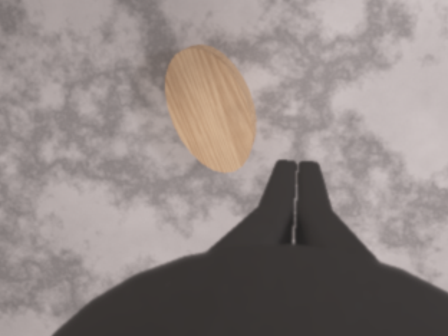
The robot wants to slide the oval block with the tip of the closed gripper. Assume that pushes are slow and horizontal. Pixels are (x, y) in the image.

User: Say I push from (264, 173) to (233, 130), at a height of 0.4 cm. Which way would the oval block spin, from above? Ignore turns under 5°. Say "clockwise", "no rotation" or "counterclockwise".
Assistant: no rotation
